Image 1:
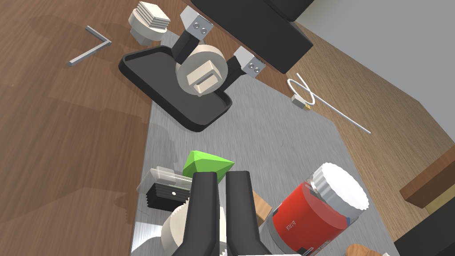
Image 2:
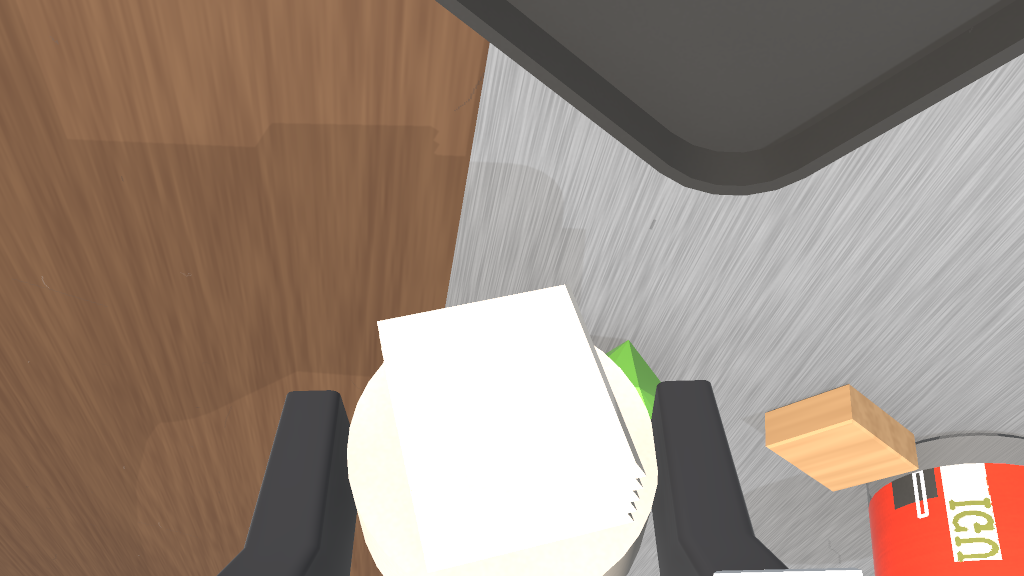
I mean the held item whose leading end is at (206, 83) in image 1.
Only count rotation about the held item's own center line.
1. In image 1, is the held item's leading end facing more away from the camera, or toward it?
toward
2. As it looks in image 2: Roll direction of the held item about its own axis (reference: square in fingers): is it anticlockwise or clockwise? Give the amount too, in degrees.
anticlockwise, 14°
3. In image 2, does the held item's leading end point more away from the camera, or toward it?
away
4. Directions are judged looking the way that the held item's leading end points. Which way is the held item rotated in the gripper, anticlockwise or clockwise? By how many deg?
anticlockwise, 14°
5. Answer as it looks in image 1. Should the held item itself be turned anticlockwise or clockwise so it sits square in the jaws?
anticlockwise
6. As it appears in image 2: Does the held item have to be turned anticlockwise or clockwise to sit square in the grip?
clockwise
